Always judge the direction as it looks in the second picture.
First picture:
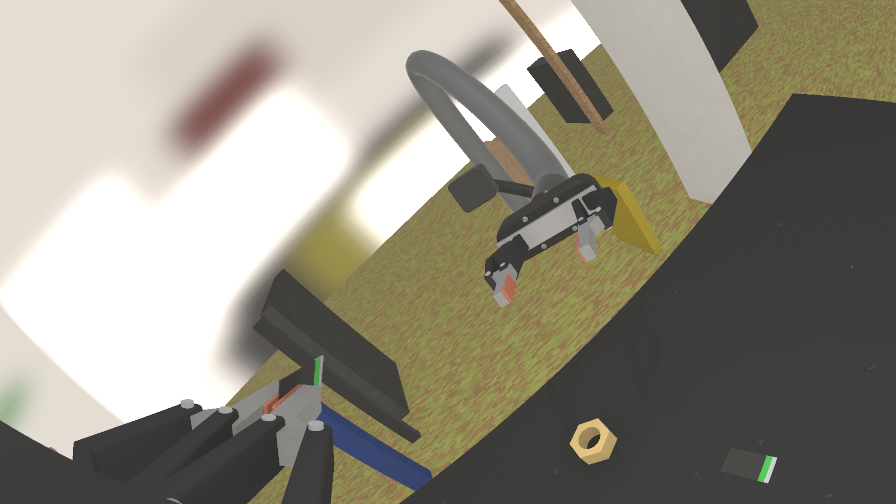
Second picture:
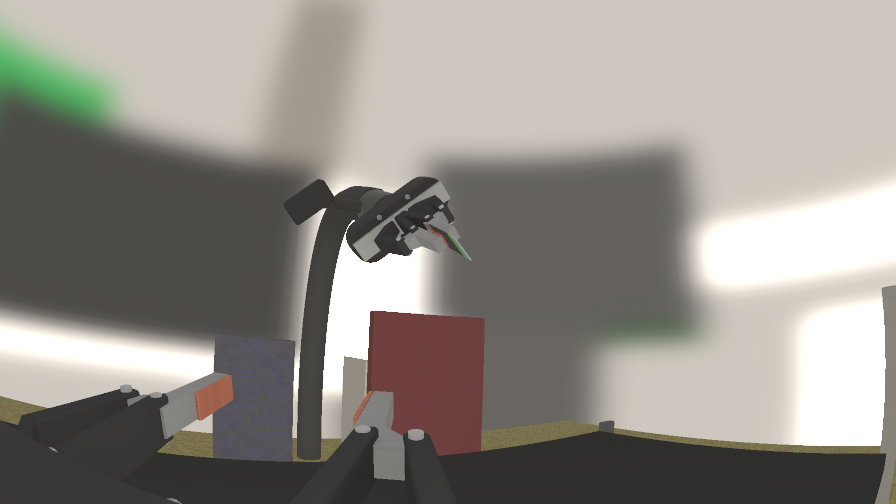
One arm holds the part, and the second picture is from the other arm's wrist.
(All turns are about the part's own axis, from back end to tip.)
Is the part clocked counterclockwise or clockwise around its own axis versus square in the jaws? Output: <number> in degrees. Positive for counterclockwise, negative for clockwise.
6
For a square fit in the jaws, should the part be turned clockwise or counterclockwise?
Clockwise
